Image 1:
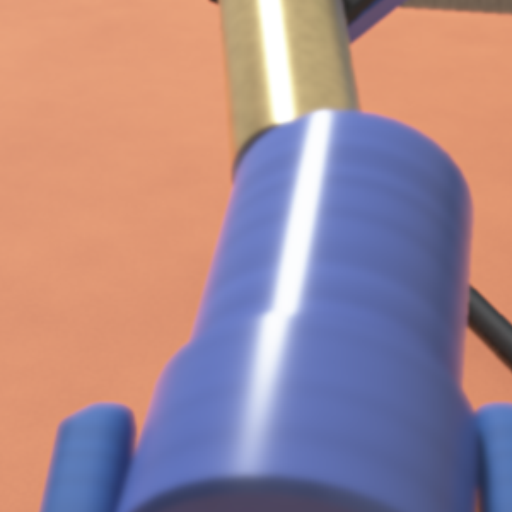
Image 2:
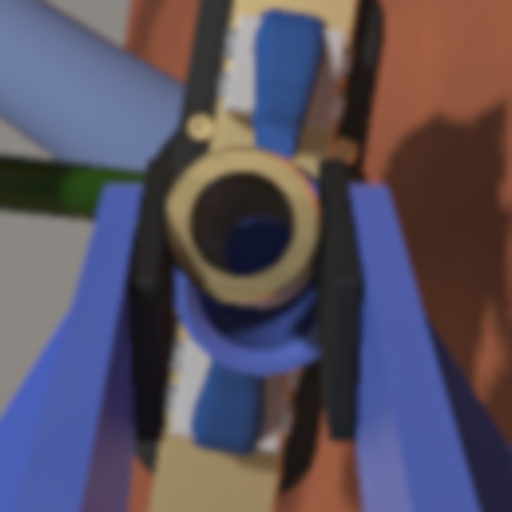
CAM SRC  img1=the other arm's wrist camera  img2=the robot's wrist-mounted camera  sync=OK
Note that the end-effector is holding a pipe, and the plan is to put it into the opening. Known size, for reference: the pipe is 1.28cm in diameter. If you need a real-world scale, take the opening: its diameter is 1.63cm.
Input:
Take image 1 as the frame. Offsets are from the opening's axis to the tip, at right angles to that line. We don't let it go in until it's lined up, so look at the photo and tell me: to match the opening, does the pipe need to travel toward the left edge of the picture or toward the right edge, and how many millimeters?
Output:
Toward the right edge, 5 mm
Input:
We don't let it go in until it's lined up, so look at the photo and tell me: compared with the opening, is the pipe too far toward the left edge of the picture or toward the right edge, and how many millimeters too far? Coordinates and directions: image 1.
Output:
Toward the left edge, 5 mm
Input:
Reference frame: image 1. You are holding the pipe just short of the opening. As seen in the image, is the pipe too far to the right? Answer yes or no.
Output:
No
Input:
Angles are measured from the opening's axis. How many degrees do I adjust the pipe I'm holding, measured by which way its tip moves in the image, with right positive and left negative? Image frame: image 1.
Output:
-13°
